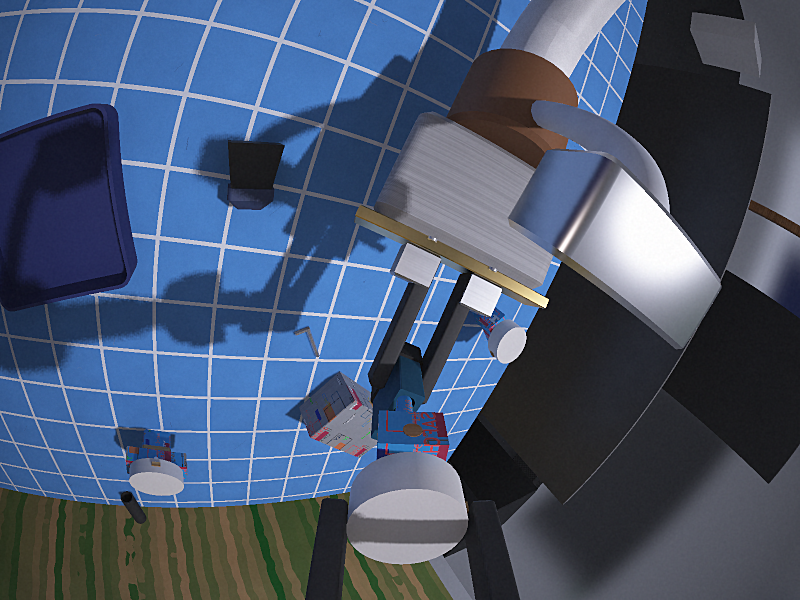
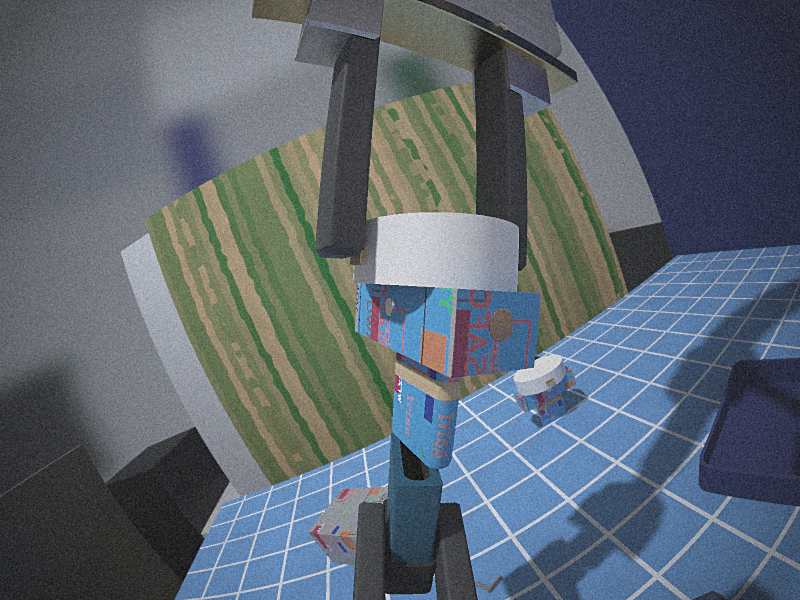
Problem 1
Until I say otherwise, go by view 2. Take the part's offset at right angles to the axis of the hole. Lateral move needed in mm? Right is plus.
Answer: -1.3 mm

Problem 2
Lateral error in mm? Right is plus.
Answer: 1.3 mm

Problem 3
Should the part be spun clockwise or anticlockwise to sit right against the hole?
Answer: clockwise

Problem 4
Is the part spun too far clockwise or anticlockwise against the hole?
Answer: anticlockwise

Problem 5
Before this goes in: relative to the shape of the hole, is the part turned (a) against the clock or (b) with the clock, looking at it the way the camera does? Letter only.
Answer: a

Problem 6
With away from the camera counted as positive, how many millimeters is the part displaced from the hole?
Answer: -5.8 mm

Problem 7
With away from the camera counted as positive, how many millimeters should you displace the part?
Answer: 5.8 mm
